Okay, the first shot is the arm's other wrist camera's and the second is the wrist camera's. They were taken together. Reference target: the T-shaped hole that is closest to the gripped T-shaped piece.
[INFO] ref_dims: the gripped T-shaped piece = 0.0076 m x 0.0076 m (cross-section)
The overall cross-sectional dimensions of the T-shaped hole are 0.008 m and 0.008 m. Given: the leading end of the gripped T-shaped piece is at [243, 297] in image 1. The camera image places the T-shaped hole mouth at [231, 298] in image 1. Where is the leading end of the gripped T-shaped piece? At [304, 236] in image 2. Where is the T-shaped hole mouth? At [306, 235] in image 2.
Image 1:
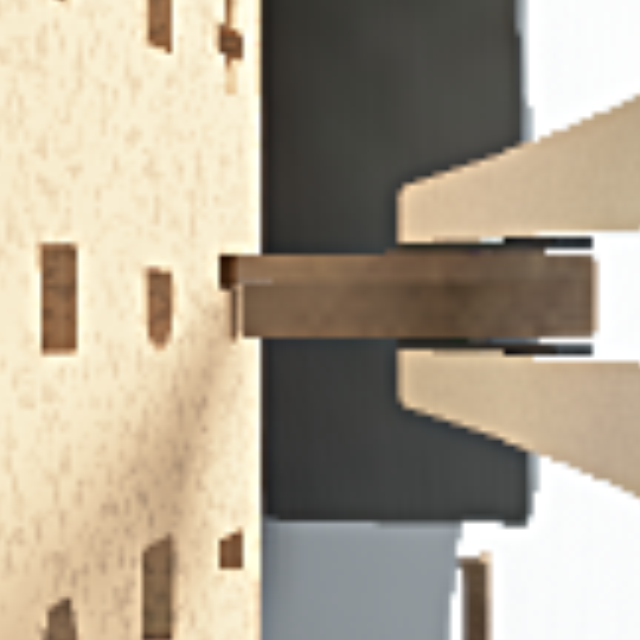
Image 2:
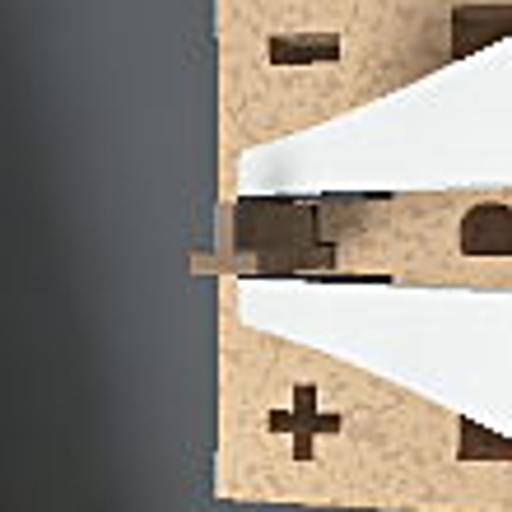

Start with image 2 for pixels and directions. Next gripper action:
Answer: It's lined up and straight, so guide it straight in.
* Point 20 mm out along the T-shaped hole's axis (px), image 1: [448, 298]
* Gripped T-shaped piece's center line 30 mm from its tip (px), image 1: [571, 295]
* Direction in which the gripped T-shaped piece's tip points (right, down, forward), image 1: [-0.94, 0.00, 0.34]
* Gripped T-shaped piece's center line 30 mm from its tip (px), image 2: [231, 237]
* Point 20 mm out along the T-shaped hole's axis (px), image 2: [261, 235]
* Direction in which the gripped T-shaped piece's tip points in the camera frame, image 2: [0.48, 0.00, 0.87]
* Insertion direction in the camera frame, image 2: [0.48, 0.00, 0.87]
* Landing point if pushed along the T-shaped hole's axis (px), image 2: [306, 236]
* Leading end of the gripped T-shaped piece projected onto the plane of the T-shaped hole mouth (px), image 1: [231, 297]
